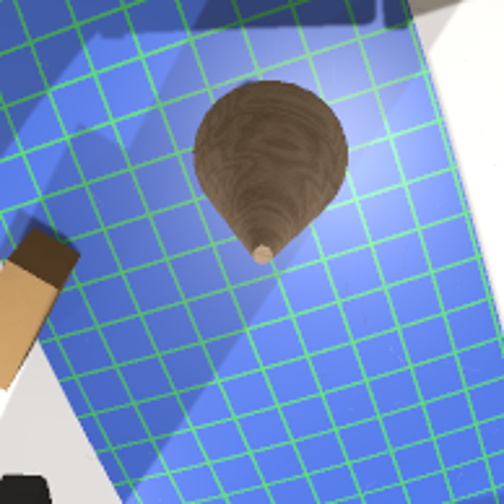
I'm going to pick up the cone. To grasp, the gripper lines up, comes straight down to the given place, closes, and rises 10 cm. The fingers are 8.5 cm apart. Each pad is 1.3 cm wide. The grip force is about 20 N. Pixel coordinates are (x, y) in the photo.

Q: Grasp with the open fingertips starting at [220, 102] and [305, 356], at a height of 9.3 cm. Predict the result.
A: It's held firmly, and lifts cleanly.
